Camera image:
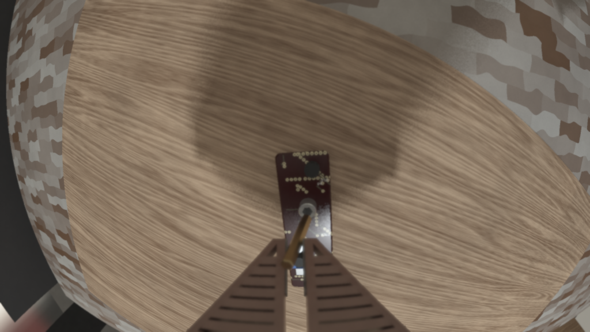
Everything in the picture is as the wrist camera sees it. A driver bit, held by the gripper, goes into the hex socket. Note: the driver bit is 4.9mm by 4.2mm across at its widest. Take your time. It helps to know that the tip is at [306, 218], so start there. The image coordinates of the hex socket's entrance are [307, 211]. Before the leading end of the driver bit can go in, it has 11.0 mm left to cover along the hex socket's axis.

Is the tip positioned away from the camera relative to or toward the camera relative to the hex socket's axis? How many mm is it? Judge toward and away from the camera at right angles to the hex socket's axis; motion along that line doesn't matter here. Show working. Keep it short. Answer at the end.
Tip at [306, 218], hex socket at [307, 211]
Gap along the axis ≈ 11.0 mm
Pushed straight in, it lands at [308, 207]
Its miss has a component of 4.1 px toward the camera
Scale that way ≈ 1.76 px/mm
Offset = 4.1 / 1.76 = 2.3 mm
Answer: toward, 2.3 mm

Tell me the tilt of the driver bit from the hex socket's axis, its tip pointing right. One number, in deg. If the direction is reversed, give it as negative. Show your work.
Tip at [306, 218]
30 mm back along its center line: [289, 259]
If it were straight, that would be at [300, 259]
The difference has a component of 11.2 px left
At about 2.87 px/mm, that's 11.2 / 2.87 = 3.9 mm
Its back end leans asin(3.9 / 30) = 7° that way, so its tip points right
Answer: 7

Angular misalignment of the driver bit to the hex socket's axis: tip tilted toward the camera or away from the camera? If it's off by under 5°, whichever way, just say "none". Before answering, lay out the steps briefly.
Tip at [306, 218]
30 mm back along its center line: [289, 259]
If it were straight, that would be at [300, 259]
The difference has a component of 1.8 px away from the camera
At about 2.16 px/mm, that's 1.8 / 2.16 = 0.8 mm
Its back end leans asin(0.8 / 30) = 2° that way, so its tip points toward the camera
Answer: none

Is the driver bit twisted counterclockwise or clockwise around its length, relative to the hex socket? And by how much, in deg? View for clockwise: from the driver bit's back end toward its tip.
Unclear from this view: probably between 10° clockwise and 18° counterclockwise. A closer look or another angle would help.

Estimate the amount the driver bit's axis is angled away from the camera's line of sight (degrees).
32°

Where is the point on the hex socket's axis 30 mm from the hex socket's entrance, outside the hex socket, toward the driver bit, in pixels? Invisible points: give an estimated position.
[302, 246]

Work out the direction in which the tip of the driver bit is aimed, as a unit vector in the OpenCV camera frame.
[0.23, -0.29, 0.93]

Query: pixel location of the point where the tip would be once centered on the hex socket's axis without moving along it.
[305, 222]
